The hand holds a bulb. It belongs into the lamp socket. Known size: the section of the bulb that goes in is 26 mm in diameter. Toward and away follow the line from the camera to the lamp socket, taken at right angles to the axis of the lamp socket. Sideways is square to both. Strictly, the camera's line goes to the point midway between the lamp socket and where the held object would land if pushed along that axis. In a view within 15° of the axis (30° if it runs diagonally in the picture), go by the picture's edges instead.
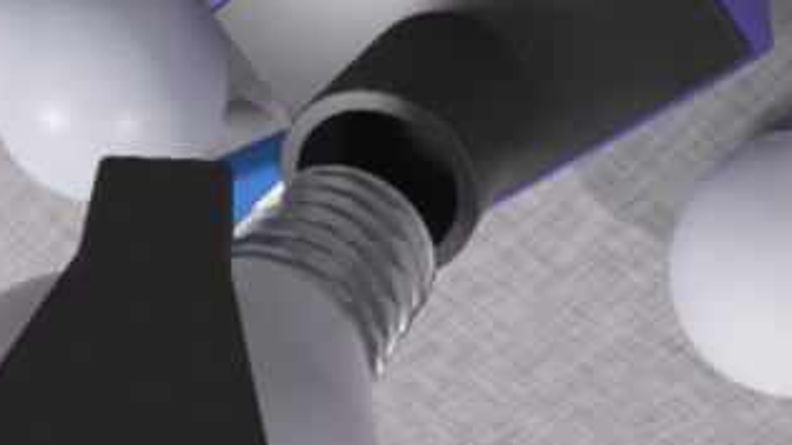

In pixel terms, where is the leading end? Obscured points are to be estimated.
(350, 244)
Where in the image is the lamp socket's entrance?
(375, 187)
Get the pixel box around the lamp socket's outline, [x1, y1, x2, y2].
[296, 109, 458, 261]
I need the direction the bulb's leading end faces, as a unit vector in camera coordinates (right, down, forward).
[0.36, -0.30, 0.88]
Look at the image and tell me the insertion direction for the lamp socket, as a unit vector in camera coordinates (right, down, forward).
[0.36, -0.30, 0.88]
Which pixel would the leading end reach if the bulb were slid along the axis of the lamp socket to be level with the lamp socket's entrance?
(402, 176)
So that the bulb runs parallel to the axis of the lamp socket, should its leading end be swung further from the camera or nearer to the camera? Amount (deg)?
0°
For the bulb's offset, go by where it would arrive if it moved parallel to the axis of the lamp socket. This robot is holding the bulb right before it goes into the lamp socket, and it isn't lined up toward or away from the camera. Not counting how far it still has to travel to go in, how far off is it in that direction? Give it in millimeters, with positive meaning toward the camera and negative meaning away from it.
+4.8 mm
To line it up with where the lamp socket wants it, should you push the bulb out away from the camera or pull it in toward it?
Push out
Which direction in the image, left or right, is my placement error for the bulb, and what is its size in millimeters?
Right, 2.2 mm
